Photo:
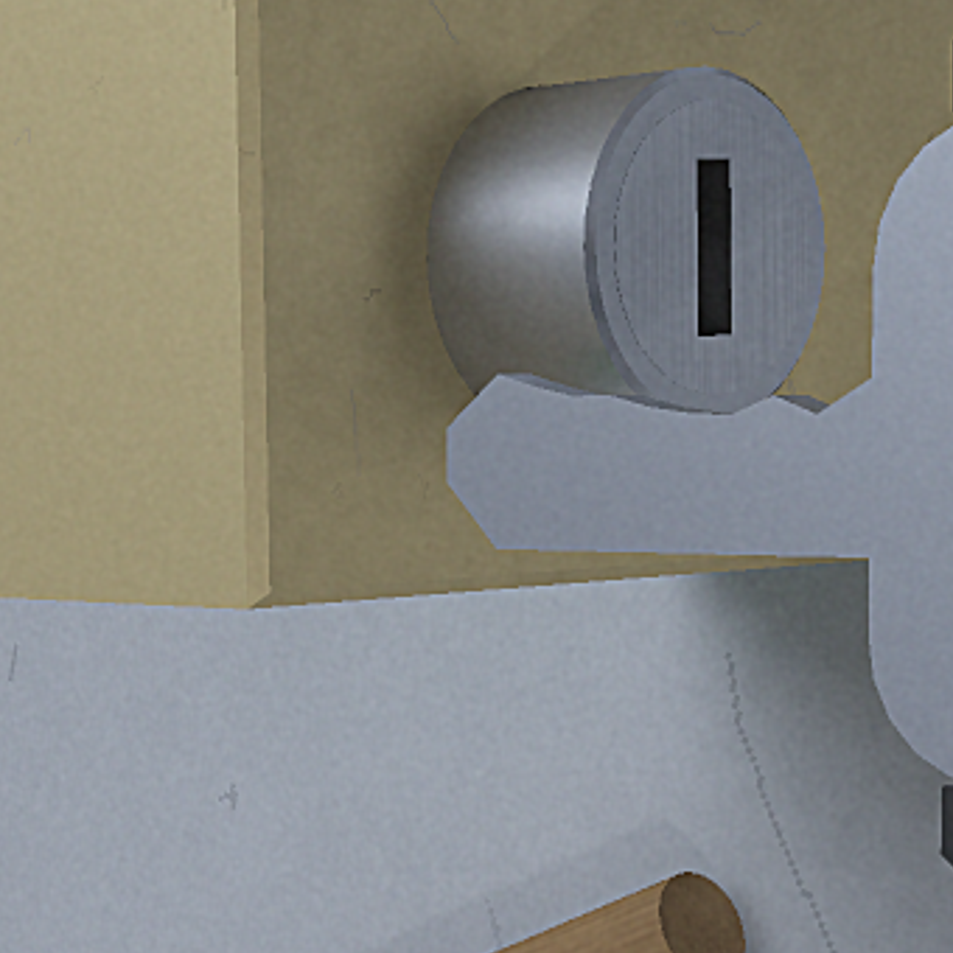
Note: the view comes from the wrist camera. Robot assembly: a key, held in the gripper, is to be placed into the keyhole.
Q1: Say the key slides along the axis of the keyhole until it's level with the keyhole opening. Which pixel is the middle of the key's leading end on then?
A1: (413, 455)
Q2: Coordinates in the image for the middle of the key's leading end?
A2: (464, 455)
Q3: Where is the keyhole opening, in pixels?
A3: (713, 247)
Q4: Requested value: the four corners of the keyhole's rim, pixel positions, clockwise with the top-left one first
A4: (695, 158), (729, 159), (731, 335), (697, 336)
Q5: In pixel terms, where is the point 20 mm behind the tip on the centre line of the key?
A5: (830, 452)
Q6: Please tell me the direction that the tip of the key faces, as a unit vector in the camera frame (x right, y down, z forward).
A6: [-0.58, -0.05, 0.81]
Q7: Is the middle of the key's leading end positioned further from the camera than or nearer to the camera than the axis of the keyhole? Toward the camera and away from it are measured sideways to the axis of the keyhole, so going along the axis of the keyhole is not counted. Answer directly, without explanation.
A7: Nearer
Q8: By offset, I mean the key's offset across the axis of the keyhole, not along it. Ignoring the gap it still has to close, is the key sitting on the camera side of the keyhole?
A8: Yes
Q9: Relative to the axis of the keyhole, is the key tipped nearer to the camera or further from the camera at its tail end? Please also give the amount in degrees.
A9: 0°
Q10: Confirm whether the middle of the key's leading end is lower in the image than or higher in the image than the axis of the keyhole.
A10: Lower
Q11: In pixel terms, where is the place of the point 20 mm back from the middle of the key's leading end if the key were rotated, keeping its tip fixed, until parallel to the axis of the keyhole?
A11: (830, 452)
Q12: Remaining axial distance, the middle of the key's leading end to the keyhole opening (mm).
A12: 3 mm
